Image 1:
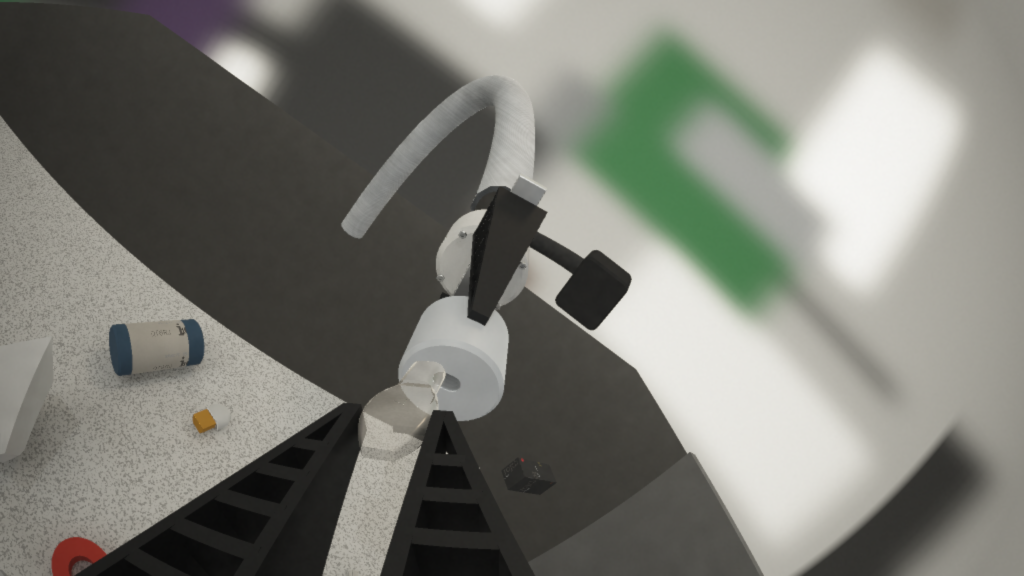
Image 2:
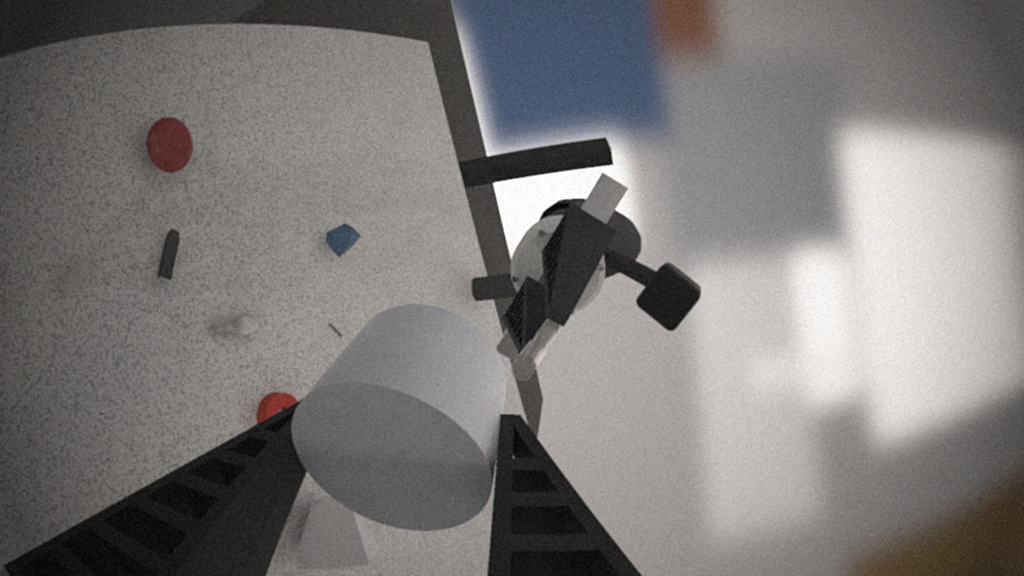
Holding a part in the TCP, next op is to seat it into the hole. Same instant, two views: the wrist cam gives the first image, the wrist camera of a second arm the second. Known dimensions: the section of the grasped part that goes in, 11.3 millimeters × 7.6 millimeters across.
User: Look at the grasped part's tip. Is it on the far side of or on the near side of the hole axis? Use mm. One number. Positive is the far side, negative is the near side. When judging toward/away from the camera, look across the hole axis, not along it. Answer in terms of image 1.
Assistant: -26
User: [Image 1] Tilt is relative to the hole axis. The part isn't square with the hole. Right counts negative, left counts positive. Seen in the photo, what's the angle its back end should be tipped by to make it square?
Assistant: -5.0°
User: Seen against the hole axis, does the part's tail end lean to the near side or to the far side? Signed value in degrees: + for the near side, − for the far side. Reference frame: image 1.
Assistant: 15.4
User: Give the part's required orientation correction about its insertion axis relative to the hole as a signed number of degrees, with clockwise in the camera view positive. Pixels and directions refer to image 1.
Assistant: 27.2°
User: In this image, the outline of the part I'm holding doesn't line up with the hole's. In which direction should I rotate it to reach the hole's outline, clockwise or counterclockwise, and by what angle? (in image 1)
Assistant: Clockwise, 27.2°.
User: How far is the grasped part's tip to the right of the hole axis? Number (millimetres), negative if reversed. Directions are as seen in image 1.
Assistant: -7
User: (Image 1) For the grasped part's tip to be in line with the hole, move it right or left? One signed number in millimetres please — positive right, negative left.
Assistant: 7
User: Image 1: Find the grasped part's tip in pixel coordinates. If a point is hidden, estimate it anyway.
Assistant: (428, 371)
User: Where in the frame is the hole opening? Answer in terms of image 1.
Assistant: (446, 382)
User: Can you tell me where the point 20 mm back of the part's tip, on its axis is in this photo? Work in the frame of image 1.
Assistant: (410, 400)
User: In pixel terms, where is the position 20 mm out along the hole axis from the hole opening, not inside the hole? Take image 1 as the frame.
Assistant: (437, 416)
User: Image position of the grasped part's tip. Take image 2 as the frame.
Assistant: (522, 368)
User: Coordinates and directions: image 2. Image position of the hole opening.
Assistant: (433, 379)
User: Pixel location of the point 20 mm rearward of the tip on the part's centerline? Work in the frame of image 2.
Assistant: (537, 347)
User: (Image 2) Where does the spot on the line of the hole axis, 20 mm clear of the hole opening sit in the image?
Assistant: (448, 345)
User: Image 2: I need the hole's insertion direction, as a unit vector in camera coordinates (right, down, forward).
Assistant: [-0.07, 0.36, -0.93]
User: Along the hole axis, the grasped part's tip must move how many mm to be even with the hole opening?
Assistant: 27 mm
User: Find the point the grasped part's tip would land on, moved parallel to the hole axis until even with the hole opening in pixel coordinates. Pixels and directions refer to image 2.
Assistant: (518, 417)
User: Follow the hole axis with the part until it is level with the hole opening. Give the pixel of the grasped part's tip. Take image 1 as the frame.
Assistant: (444, 326)
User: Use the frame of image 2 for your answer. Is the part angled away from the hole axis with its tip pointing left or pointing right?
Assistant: Left
